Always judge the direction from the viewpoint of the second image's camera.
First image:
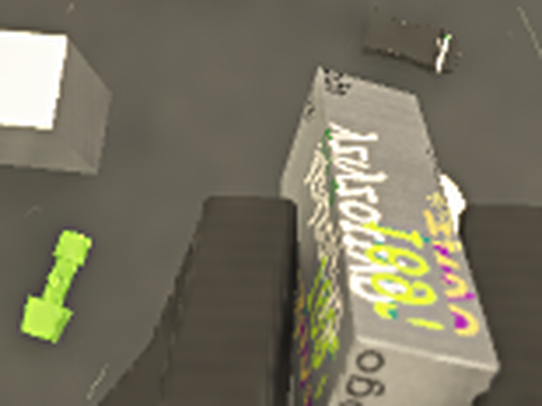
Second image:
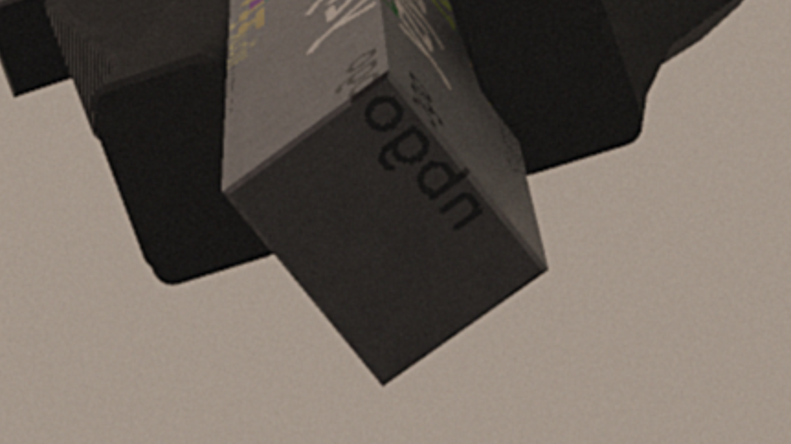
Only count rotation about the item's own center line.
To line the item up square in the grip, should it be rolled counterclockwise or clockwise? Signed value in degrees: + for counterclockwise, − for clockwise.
-17.2
